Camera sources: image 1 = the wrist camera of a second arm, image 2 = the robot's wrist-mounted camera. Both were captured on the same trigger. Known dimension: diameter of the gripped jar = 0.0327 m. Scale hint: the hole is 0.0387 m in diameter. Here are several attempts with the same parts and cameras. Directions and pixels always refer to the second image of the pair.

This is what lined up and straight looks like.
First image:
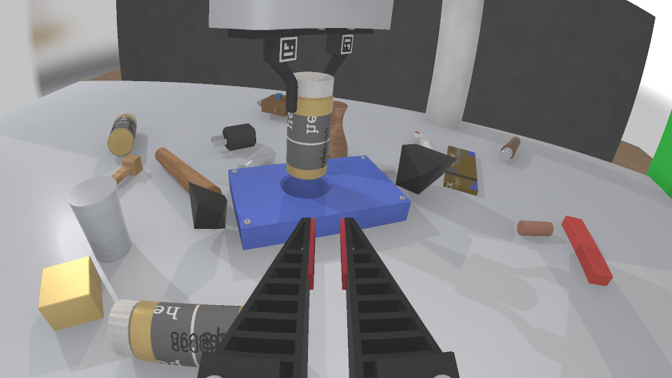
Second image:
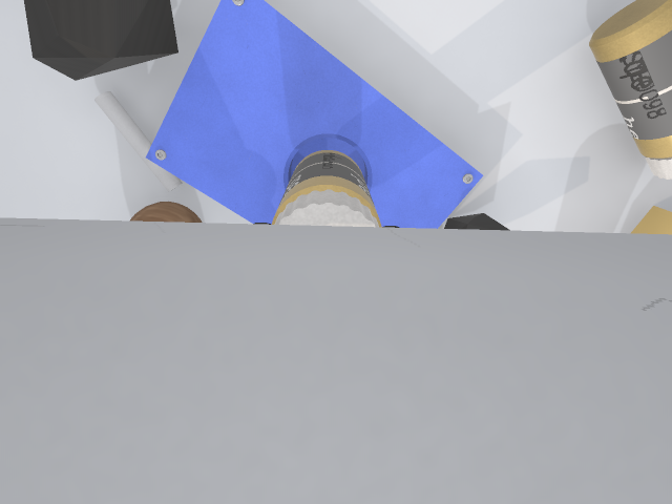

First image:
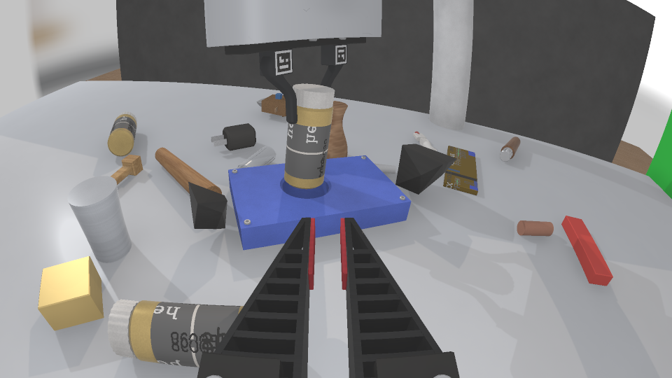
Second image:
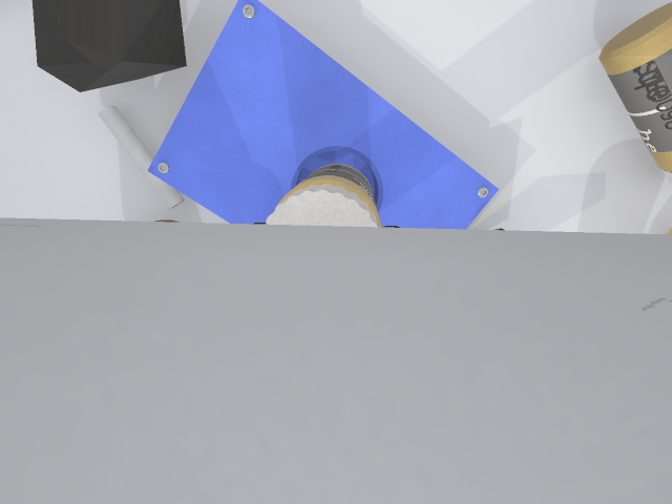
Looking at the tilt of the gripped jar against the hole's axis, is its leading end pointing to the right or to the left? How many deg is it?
4° right
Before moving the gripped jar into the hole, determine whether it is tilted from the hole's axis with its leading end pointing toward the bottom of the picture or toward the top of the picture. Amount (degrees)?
0°
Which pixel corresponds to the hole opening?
[337, 194]
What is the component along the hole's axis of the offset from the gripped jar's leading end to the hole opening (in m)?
0.0025

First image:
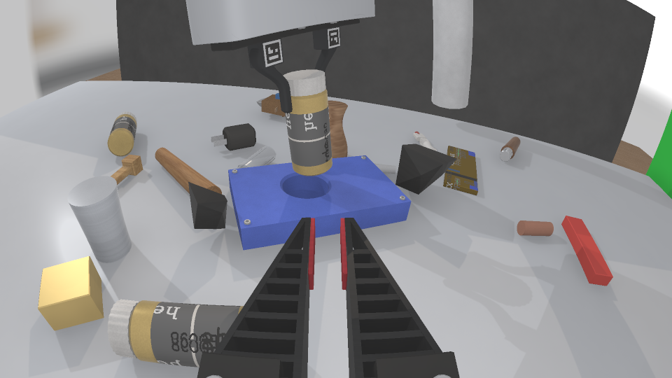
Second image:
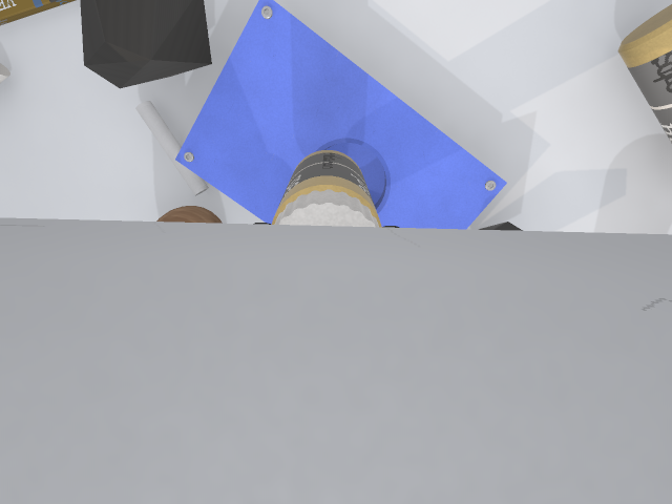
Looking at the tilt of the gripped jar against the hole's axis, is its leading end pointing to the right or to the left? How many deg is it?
6° left
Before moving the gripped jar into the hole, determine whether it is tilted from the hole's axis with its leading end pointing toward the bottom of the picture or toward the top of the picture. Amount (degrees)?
6° up
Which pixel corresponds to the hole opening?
[346, 184]
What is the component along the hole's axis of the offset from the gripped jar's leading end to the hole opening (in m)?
0.0135

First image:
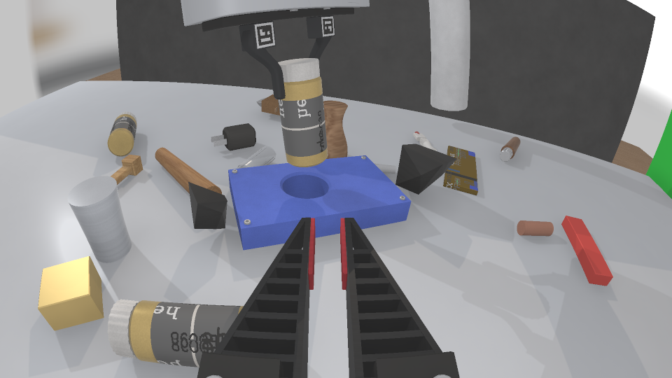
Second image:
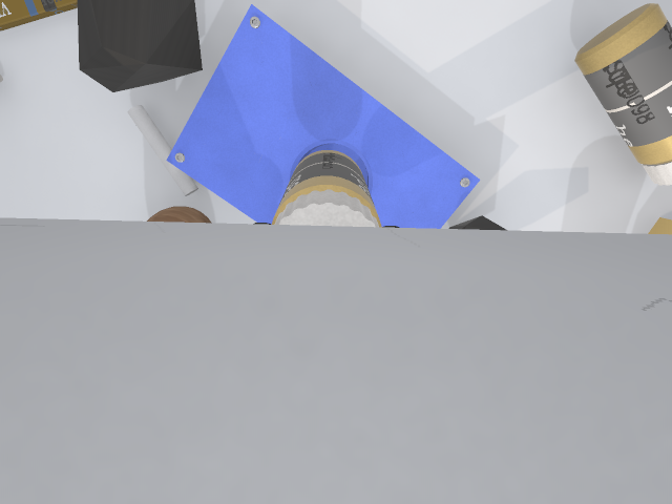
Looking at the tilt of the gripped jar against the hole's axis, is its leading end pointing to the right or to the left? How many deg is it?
4° left
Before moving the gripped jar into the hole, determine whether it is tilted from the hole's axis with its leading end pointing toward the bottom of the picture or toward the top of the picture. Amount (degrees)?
8° up
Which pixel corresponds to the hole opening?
[330, 182]
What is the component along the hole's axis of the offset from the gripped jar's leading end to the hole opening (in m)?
0.0233

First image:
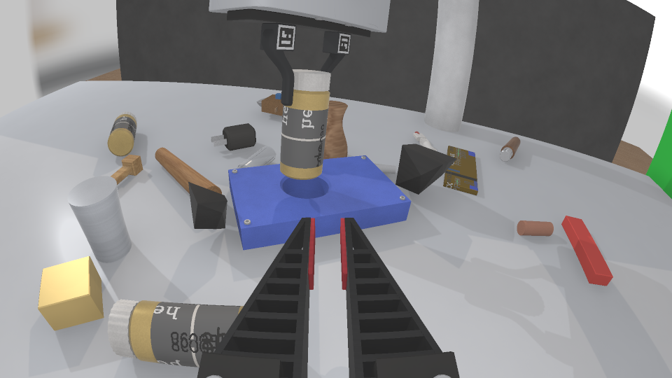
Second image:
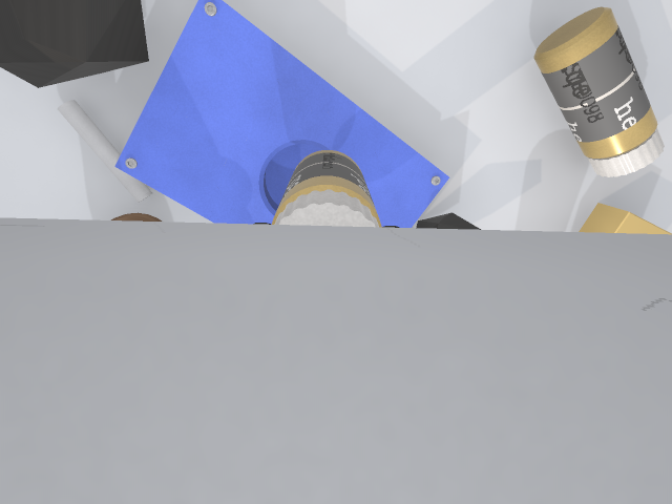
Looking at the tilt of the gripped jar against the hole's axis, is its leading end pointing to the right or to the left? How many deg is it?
6° right
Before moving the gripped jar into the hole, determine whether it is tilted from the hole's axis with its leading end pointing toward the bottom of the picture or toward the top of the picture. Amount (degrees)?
3° up
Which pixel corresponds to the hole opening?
[303, 185]
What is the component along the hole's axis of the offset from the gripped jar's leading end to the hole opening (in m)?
0.0164
